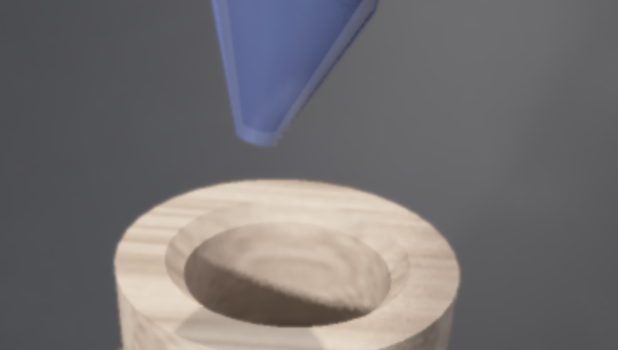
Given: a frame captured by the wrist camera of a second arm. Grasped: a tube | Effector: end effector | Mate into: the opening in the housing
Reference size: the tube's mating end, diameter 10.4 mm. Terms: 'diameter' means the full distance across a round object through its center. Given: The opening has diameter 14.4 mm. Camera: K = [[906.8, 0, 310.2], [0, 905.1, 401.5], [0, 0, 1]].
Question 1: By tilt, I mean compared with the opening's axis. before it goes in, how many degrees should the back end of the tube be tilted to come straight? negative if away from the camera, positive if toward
+5.9°

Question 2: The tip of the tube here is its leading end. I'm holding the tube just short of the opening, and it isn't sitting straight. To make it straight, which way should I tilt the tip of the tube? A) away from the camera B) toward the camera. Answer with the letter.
A

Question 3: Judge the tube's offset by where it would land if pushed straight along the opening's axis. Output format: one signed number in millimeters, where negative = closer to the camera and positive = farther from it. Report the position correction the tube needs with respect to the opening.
-2

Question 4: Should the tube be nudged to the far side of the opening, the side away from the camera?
No

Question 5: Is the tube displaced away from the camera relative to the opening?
Yes

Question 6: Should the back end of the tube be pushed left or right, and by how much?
Left, 11.8°

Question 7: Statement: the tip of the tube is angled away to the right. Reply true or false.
false

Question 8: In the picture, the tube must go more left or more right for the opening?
More right

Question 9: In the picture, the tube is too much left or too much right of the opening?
Too much left

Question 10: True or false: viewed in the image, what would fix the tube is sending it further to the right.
True
